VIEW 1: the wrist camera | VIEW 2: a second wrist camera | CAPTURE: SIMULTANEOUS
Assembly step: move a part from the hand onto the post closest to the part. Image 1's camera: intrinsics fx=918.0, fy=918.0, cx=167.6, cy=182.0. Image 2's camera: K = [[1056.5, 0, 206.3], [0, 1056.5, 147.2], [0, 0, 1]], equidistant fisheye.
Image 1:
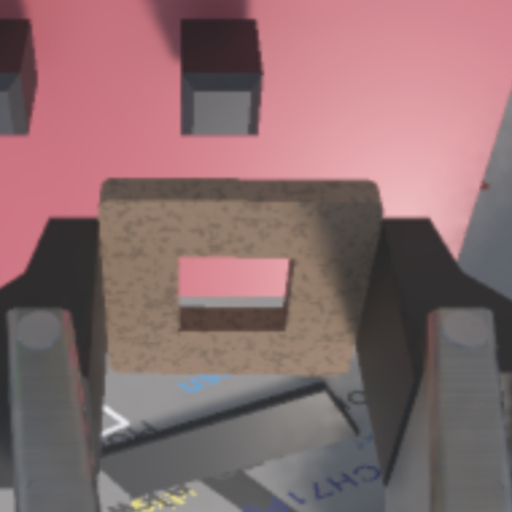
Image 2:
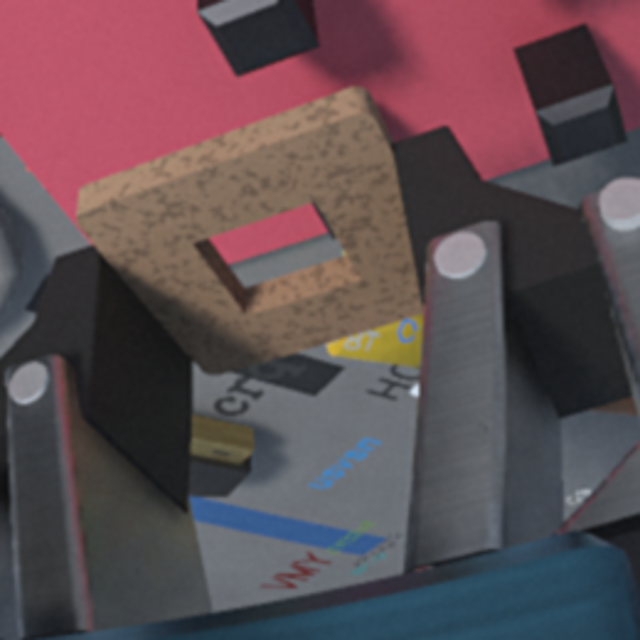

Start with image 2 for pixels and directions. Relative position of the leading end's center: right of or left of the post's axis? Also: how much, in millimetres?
right, 1 mm
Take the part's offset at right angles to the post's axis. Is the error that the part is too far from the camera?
Yes
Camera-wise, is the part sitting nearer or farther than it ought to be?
farther
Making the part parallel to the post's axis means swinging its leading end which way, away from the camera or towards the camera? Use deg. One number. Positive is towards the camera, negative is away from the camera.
0
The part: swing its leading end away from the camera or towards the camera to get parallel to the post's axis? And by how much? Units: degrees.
0°
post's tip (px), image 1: (221, 113)
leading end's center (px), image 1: (233, 271)
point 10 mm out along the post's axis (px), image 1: (224, 153)
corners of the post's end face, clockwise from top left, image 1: (194, 91), (251, 91), (247, 134), (193, 134)
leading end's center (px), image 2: (276, 233)
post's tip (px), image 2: (259, 38)
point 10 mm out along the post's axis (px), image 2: (262, 84)
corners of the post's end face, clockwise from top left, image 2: (216, 25), (276, 2), (302, 50), (243, 72)
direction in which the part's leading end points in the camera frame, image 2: [-0.02, -0.68, 0.73]
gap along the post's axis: 35 mm
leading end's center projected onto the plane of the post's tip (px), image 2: (264, 45)
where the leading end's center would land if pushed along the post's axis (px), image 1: (221, 106)
